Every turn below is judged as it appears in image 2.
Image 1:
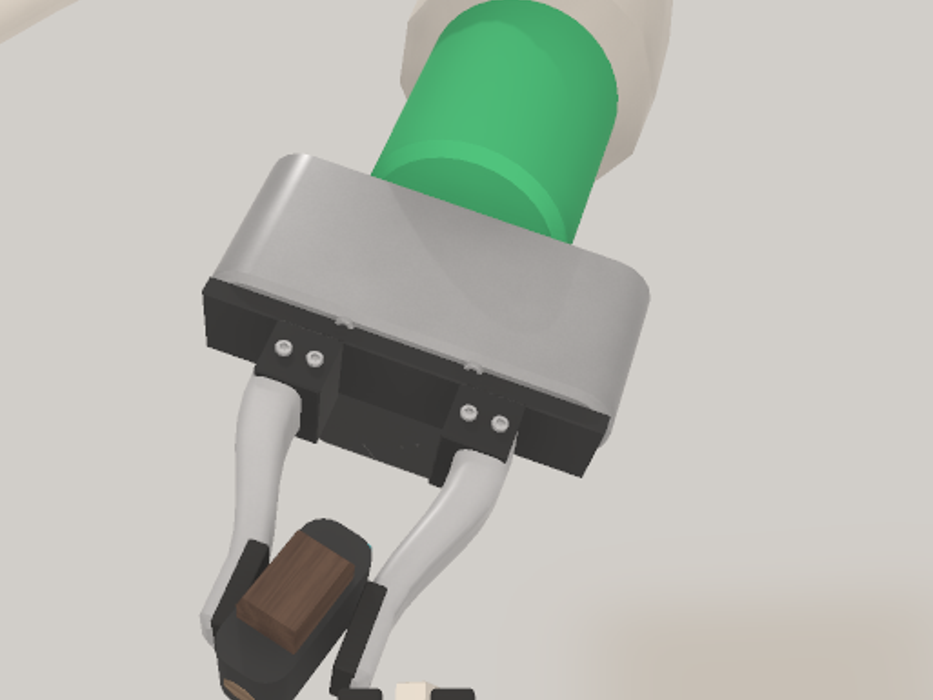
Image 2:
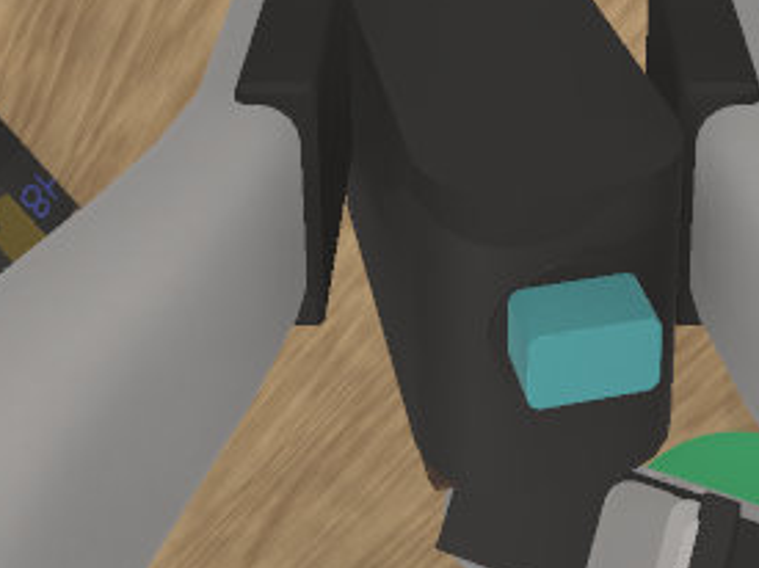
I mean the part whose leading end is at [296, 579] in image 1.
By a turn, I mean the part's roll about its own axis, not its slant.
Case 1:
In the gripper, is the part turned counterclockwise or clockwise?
Counterclockwise
